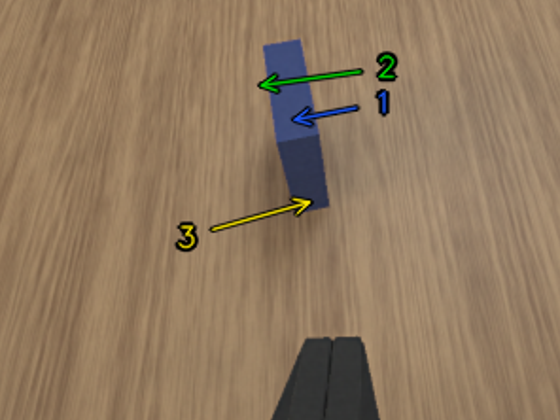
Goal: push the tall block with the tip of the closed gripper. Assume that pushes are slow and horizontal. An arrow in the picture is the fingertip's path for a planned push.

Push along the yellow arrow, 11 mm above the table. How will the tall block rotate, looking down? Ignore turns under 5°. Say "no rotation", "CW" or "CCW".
CCW

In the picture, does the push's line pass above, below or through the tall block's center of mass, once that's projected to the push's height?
Below it

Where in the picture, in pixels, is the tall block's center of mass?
(297, 130)

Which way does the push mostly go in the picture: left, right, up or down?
right

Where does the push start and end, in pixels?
From (212, 229) to (309, 202)
